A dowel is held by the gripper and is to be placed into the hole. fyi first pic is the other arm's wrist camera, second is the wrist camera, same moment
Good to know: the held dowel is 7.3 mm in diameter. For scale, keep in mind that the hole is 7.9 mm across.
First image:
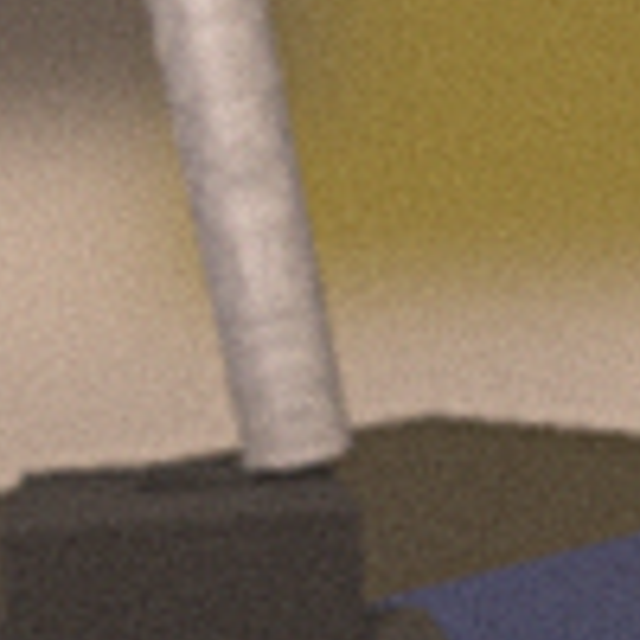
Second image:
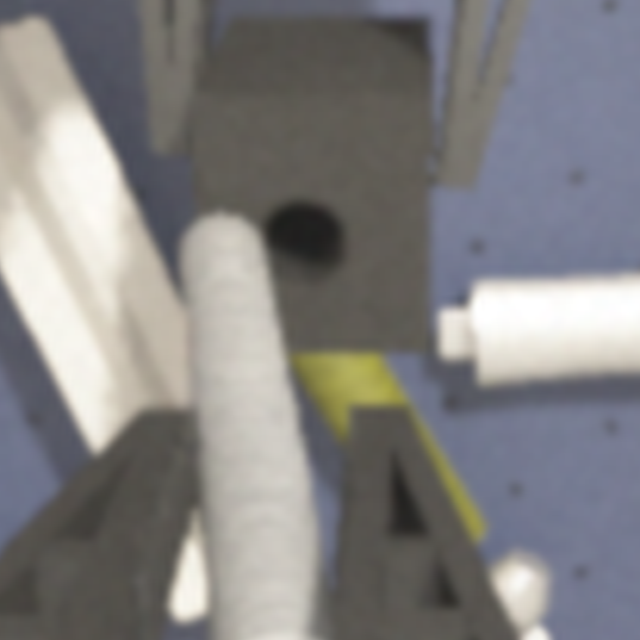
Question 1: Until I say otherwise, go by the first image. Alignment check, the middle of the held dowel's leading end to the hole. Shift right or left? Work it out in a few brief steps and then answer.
Tip at [299, 455], hole at [192, 481]
Gap along the axis ≈ 1.2 mm
Pushed straight in, it lands at [300, 473]
Its miss has a component of 107.6 px right
Scale that way ≈ 15.22 px/mm
Offset = 107.6 / 15.22 = 7.1 mm
Answer: left
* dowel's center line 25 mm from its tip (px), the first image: [219, 65]
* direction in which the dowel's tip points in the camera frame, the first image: [0.20, 0.95, 0.24]
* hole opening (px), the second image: [301, 246]
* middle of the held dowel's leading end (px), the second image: [221, 255]
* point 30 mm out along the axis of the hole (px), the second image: [276, 365]
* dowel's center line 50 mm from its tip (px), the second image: [255, 501]
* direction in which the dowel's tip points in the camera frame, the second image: [-0.14, -0.40, 0.91]
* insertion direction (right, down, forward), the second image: [0.01, -0.38, 0.92]
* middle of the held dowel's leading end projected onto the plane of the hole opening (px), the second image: [222, 251]
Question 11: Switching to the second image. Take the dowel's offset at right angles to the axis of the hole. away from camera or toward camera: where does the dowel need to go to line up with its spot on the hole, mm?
toward camera, 2.5 mm
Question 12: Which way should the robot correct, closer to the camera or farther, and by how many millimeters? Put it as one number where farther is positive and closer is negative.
-2.5 mm
